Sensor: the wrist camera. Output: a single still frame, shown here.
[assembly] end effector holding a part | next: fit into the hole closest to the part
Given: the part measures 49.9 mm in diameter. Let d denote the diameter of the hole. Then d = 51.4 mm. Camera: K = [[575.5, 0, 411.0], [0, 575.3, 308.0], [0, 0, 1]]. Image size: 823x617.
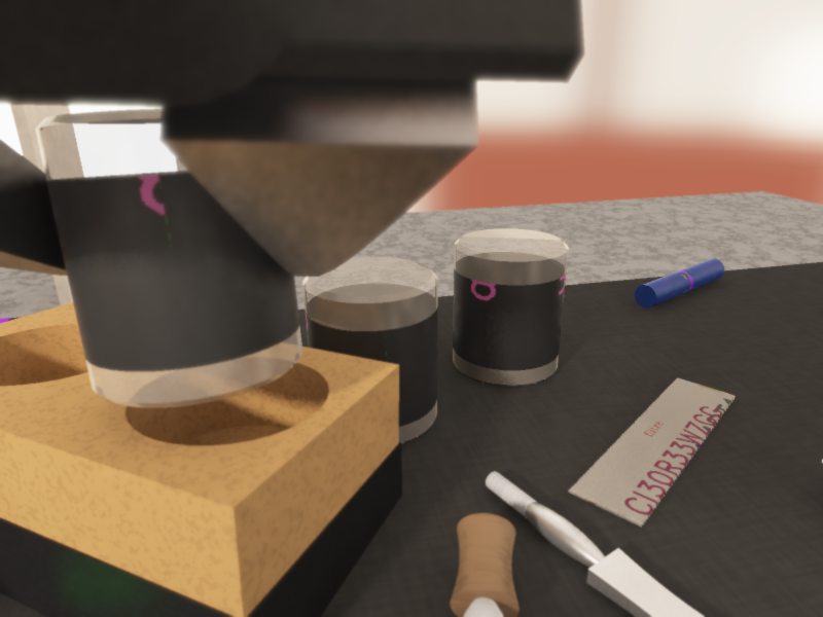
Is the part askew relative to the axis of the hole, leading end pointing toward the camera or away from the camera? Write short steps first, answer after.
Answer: If it were straight, the part would be seen about 67° from end-on
It's seen about 71° from end-on
Its tail end leans 71 - 67 = 4° away from the camera, so its leading end points toward the camera
Answer: Toward

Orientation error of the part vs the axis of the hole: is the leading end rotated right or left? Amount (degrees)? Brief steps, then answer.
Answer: Leading end at (203, 368)
50 mm back along its center line: (171, 165)
If it were straight, that would be at (182, 165)
The difference has a component of 12.3 px left
At about 4.71 px/mm, that's 12.3 / 4.71 = 2.6 mm
Its tail end leans asin(2.6 / 50) = 3° that way, so its leading end points right
Answer: Right, 3°

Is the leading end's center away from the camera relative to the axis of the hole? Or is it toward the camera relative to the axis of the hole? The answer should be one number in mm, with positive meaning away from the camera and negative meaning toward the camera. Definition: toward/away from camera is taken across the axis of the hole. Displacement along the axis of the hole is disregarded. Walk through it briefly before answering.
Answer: Leading end at (203, 368), hole at (231, 394)
Gap along the axis ≈ 9.6 mm
Pushed straight in, it lands at (207, 402)
Its miss has a component of 5.1 px toward the camera
Scale that way ≈ 1.66 px/mm
Offset = 5.1 / 1.66 = 3.1 mm
Answer: -3.1
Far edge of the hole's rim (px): (226, 358)
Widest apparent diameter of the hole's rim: 205 px
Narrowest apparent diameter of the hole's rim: 85 px
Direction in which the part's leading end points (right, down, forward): [0.06, 0.96, 0.26]
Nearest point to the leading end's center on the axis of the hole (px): (229, 361)
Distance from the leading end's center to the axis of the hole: 7.0 mm
